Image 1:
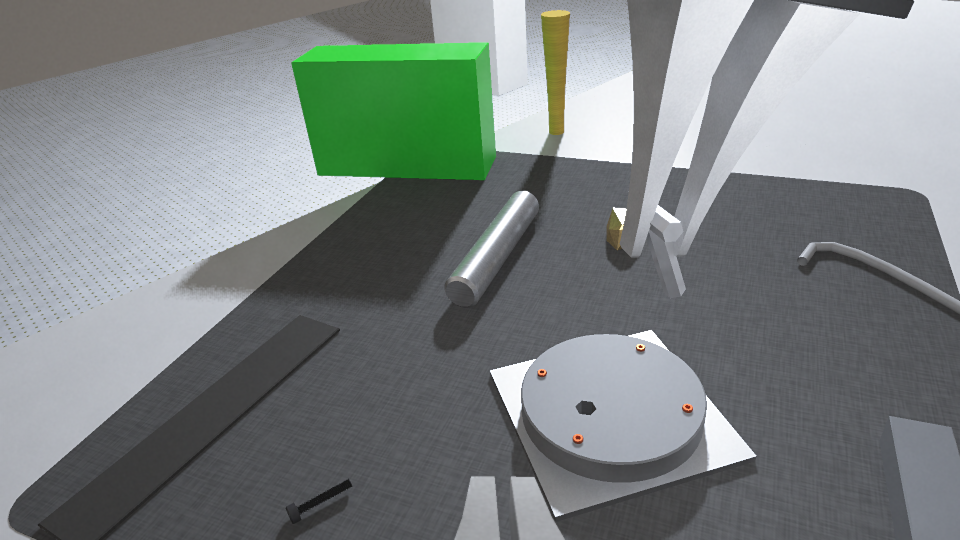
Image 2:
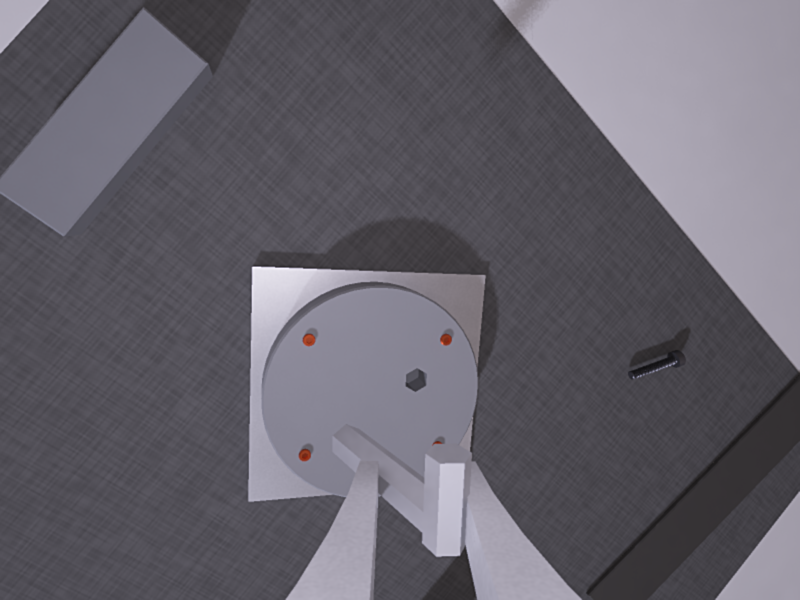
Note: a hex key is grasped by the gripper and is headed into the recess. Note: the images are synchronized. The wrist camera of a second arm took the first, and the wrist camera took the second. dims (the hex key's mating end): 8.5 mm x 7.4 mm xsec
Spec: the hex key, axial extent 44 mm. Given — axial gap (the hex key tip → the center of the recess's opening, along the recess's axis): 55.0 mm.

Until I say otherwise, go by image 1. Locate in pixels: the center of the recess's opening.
[585, 407]
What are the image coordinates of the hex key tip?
[675, 291]
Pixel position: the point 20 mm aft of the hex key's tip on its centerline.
[663, 254]
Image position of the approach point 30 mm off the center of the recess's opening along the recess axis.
[586, 355]
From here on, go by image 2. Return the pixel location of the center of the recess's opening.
[416, 380]
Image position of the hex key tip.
[344, 439]
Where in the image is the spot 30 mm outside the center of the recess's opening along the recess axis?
[444, 410]
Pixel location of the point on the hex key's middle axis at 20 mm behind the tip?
[388, 475]
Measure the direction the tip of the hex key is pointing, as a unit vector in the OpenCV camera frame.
[-0.56, -0.17, 0.81]
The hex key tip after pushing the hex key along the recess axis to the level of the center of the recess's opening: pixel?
[320, 372]
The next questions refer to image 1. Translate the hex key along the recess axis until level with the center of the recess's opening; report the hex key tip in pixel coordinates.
[663, 393]
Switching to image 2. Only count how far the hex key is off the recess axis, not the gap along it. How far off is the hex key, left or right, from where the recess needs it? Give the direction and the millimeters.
35.3 mm left
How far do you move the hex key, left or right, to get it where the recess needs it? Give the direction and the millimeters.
35.3 mm right
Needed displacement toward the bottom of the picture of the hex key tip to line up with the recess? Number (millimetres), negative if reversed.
5.9
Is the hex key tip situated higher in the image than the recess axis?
yes
